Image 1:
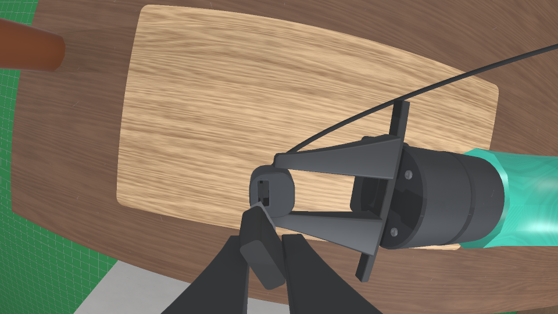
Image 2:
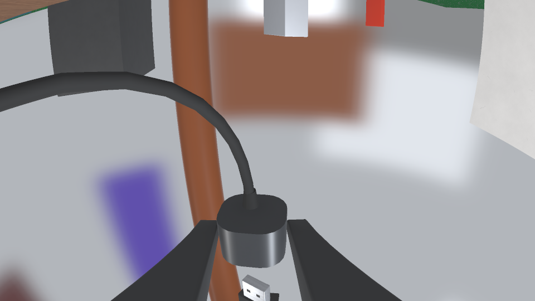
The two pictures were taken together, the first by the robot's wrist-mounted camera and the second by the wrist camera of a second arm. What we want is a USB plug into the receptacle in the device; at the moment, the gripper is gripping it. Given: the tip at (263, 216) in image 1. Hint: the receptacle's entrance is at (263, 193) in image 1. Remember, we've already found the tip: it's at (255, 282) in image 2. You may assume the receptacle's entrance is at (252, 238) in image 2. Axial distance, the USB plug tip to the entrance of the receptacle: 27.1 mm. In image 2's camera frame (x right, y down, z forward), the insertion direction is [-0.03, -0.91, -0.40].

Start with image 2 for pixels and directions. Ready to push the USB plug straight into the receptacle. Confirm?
Not yet. Turn the USB plug 27° clockwise, as seen from its rear end. Then slide it straight in.
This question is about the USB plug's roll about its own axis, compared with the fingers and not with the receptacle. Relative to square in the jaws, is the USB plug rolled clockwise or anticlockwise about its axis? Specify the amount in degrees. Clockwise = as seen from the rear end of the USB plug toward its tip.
anticlockwise, 27°
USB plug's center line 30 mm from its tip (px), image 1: (263, 257)
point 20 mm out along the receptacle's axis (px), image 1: (263, 209)
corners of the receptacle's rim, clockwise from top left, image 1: (257, 180), (268, 180), (269, 206), (258, 206)
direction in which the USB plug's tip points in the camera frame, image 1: [-0.03, -0.18, 0.98]
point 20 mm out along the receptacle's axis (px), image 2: (254, 272)
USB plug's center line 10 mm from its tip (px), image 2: (256, 295)
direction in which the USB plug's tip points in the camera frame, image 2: [-0.03, -0.91, -0.40]
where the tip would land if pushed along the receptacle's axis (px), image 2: (252, 238)
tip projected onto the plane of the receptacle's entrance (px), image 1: (262, 193)
